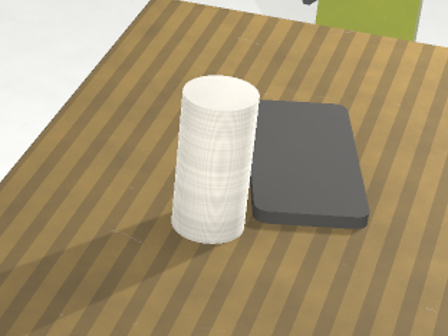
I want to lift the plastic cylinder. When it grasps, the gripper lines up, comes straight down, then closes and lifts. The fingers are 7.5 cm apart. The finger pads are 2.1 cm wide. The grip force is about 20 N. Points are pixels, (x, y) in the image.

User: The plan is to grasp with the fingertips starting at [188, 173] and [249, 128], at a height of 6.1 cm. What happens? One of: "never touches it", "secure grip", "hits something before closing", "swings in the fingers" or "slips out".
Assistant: secure grip
